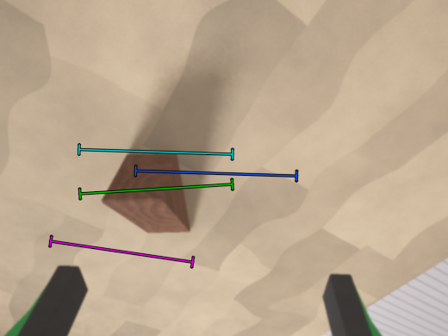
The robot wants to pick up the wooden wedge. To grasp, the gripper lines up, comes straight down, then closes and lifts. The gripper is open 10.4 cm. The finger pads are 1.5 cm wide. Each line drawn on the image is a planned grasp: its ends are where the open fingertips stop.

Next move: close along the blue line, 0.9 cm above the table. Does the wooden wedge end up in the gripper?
No
